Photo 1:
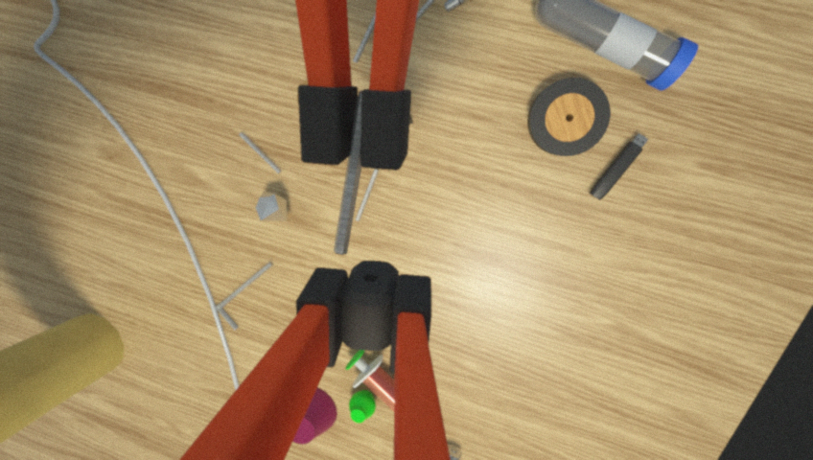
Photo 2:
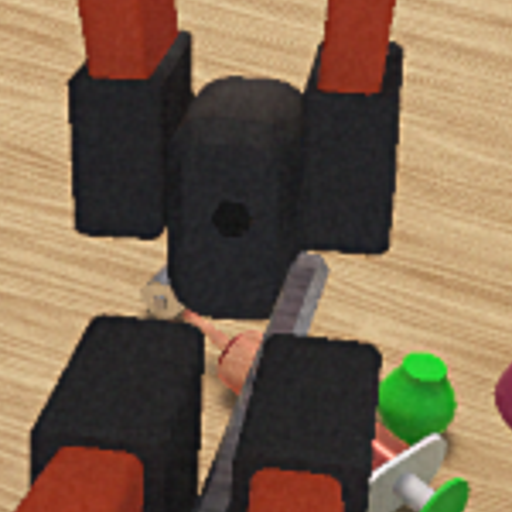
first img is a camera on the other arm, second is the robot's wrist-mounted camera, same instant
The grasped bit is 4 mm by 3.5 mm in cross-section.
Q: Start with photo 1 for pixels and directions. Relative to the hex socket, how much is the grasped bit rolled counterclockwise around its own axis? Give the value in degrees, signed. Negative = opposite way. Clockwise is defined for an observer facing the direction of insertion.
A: -2
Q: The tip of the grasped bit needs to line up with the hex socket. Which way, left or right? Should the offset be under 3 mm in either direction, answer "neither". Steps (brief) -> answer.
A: Leading end at (340, 252), hex socket at (370, 277)
Gap along the axis ≈ 6.1 mm
Pushed straight in, it lands at (340, 272)
Its miss has a component of 30.6 px left
Scale that way ≈ 3.58 px/mm
Offset = 30.6 / 3.58 = 8.5 mm
=> Right
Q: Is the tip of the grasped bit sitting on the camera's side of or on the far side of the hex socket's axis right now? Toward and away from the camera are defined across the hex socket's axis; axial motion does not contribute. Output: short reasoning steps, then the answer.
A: Photo 1: leading end at (340, 252), hex socket at (370, 277)
Photo 2: leading end at (311, 265), hex socket at (232, 219)
Let g be the gap along the axis, d the offset away from photo 1's camera, and s the offset to the right in photo 1
s ≈ -8.5 mm
In photo 1 it looks 6.8 mm out along the axis: 0.87 g + 0.5 d + 0.02 s = 6.8
In photo 2 it looks 1.4 mm out along the axis: 0.42 g + 0.79 d + 0.44 s = 1.4
Solving: g = 6.2 mm, d = 3.2 mm
=> Far side
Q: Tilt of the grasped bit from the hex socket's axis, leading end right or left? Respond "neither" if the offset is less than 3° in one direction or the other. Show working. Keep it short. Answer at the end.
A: Leading end at (340, 252)
30 mm back along its center line: (358, 144)
If it were straight, that would be at (339, 144)
The difference has a component of 18.4 px right
At about 3.97 px/mm, that's 18.4 / 3.97 = 4.6 mm
Its back end leans asin(4.6 / 30) = 9° that way, so its leading end points left
=> Left
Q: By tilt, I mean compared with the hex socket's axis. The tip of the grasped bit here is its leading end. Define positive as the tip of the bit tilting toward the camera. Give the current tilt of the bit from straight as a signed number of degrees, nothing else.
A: 10
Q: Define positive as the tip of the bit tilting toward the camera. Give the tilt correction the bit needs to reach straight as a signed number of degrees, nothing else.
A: -10
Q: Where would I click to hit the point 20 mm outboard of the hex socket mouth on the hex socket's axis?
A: (372, 210)
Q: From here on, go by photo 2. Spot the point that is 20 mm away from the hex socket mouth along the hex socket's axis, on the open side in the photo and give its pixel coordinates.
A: (198, 306)
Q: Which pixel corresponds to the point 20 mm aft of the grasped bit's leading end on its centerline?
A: (261, 397)
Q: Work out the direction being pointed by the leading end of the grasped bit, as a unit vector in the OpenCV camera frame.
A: [0.21, -0.54, 0.81]
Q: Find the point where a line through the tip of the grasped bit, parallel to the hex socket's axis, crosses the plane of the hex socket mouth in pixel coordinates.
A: (317, 240)
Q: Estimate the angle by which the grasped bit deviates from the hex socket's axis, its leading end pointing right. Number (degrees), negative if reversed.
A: +4
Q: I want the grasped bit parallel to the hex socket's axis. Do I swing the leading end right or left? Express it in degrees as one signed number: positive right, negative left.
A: -4
